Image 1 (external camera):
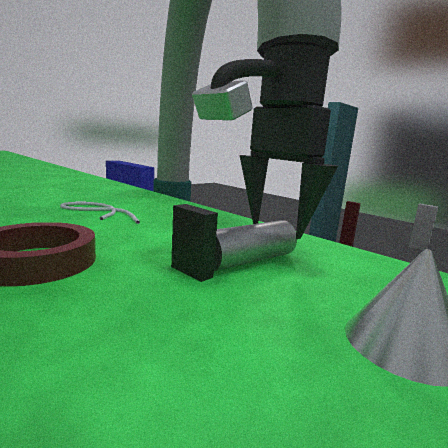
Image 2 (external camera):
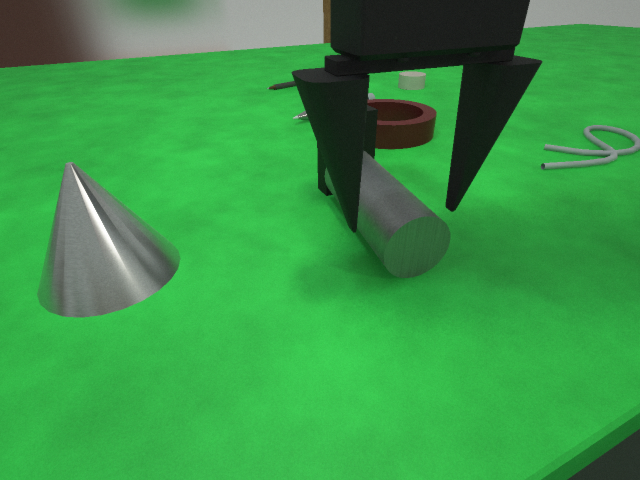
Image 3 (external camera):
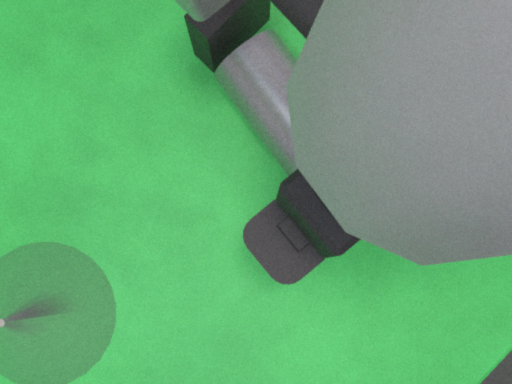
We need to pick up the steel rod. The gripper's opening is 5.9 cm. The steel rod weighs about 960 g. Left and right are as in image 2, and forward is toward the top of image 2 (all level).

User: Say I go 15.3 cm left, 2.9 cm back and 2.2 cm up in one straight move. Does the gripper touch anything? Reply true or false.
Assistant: true
